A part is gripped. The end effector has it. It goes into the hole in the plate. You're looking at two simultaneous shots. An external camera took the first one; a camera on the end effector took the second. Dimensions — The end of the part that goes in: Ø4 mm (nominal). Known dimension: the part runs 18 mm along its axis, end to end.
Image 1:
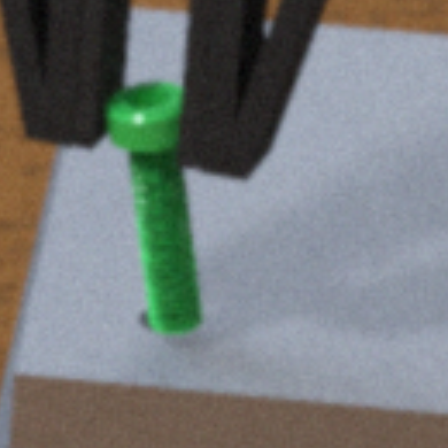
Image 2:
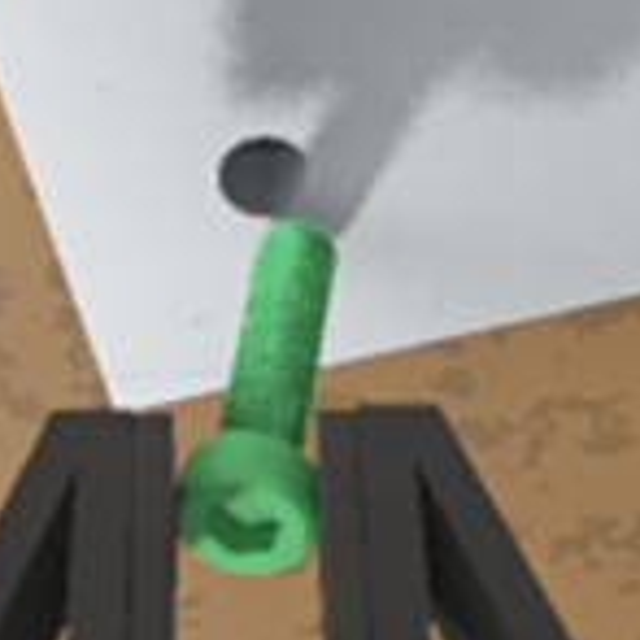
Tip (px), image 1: (176, 322)
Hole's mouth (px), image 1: (169, 320)
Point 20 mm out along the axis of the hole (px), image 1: (189, 71)
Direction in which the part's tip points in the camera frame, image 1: [0.12, 0.91, 0.39]
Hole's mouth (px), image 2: (264, 177)
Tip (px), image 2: (297, 251)
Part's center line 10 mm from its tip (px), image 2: (269, 394)
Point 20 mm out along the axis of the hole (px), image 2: (272, 426)
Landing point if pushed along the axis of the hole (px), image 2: (296, 234)
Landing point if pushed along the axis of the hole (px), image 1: (175, 341)
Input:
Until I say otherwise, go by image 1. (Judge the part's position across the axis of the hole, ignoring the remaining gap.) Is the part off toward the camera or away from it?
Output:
toward
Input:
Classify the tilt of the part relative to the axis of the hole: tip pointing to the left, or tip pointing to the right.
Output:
Right
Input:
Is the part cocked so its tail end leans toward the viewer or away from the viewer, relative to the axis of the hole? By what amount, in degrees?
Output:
5 degrees toward
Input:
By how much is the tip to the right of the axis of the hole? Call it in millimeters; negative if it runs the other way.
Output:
+0.6
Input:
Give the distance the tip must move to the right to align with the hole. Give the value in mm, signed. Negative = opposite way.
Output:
-0.6
